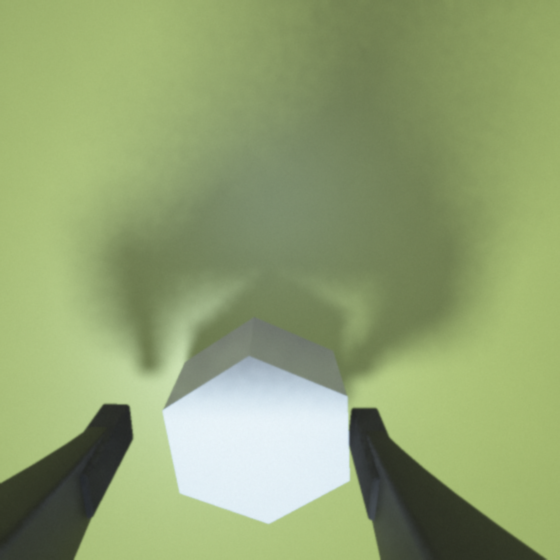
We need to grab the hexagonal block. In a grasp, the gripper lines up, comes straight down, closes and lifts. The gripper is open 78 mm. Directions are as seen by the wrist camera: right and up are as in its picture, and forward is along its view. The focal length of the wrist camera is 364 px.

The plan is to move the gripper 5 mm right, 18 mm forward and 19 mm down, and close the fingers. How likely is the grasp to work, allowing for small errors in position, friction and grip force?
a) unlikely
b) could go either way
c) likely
c

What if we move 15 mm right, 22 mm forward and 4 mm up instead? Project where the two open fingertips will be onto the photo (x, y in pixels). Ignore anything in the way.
(189, 392) and (374, 395)

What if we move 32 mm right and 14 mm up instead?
(220, 381) and (435, 385)

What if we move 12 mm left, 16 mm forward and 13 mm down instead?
(118, 439) and (310, 441)

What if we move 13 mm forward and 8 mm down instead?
(146, 429) and (343, 431)

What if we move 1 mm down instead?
(132, 425) and (348, 428)
